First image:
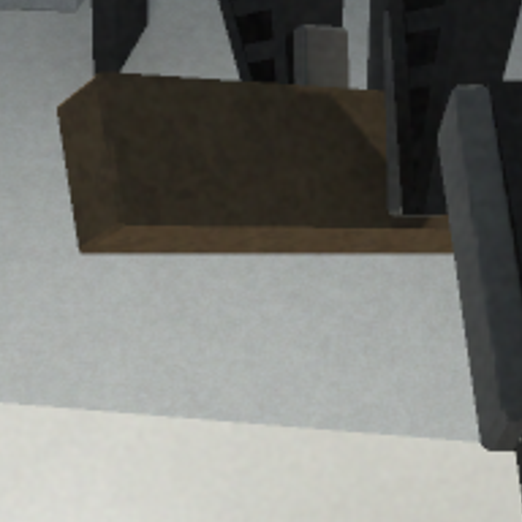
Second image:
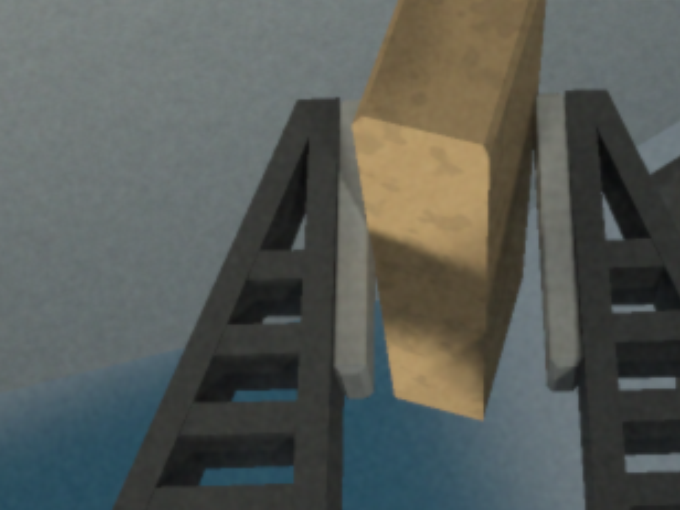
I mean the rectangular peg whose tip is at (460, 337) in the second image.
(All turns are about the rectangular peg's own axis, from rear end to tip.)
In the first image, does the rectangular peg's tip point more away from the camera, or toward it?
toward
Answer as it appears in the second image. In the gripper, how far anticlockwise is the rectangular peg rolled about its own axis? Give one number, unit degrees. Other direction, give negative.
-17
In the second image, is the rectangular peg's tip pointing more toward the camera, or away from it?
away
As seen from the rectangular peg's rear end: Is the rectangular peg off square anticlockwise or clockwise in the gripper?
clockwise
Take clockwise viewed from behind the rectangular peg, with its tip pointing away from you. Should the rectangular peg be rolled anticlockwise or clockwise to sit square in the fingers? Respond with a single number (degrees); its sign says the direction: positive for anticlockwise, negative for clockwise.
+17
